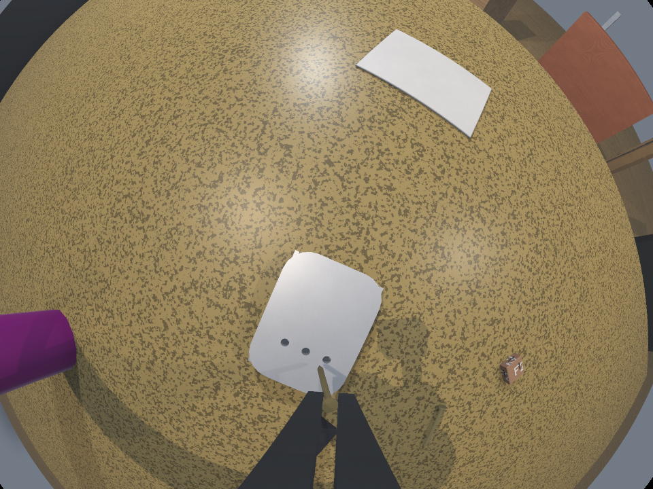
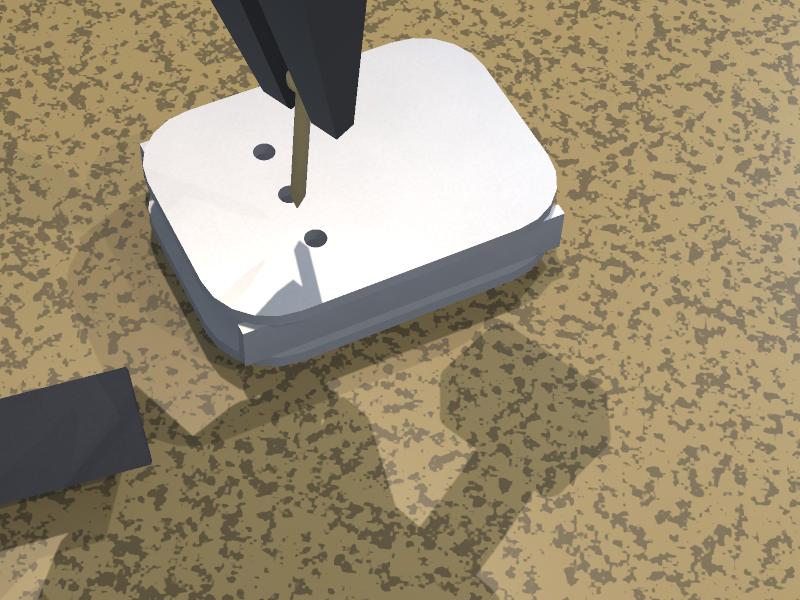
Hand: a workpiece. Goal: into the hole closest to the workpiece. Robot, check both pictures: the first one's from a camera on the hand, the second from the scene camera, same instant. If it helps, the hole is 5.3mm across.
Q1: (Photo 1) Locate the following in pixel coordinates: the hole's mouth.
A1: [326, 359]
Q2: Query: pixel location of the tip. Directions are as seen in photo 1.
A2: [319, 365]
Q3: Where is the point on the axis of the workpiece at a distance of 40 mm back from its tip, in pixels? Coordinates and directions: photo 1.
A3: [328, 398]
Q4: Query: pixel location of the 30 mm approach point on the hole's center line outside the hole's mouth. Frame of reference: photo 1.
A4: [328, 379]
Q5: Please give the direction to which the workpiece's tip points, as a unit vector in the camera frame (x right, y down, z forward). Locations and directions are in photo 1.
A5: [-0.12, 0.07, 0.99]
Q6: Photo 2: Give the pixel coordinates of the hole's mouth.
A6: [315, 238]
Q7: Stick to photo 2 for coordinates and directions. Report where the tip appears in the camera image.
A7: [297, 206]
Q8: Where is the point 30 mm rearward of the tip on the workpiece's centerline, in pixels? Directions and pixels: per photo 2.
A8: [302, 125]
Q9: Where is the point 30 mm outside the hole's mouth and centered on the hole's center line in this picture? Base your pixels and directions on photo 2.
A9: [314, 149]
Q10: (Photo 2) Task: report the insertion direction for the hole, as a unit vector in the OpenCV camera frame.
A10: [-0.03, 0.60, 0.80]
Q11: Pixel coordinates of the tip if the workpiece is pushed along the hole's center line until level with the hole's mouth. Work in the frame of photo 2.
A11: [297, 230]
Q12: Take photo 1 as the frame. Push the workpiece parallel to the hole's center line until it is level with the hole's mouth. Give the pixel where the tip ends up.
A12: [319, 361]
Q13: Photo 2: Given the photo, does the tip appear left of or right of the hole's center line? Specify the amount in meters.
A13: left, 0.0040 m
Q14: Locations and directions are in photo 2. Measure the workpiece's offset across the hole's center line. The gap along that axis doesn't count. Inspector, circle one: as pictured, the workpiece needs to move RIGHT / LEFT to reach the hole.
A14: Right
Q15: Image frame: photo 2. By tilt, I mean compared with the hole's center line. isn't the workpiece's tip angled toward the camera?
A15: no
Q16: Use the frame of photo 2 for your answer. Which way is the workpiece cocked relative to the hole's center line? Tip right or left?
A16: left
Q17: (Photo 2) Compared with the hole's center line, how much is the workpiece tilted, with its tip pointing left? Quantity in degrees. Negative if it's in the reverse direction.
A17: 2.8
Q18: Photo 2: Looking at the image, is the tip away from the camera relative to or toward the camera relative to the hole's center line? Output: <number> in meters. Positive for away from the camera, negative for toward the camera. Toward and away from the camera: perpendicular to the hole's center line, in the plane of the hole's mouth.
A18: 0.0025
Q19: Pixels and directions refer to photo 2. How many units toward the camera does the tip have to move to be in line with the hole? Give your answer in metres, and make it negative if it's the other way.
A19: 0.0025
